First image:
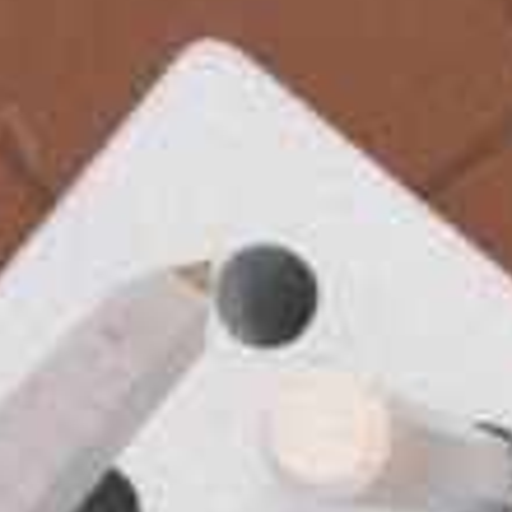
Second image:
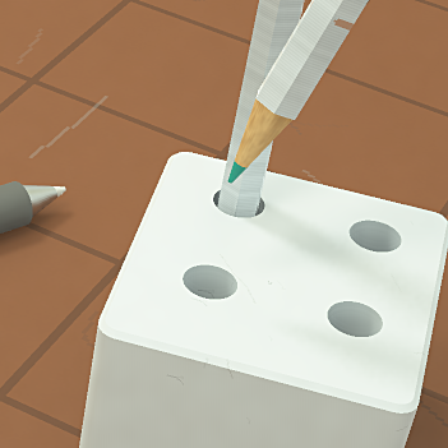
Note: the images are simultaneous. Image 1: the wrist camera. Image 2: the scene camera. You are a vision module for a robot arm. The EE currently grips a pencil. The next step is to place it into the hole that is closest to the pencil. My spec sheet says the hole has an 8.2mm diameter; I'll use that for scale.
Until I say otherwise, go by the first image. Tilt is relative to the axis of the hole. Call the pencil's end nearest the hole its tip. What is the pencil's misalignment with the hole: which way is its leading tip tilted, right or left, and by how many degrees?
Right, 2 degrees

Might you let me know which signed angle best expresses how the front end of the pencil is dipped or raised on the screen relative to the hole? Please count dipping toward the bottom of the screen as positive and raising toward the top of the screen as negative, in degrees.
-21°

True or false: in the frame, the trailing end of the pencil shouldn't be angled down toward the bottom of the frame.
True
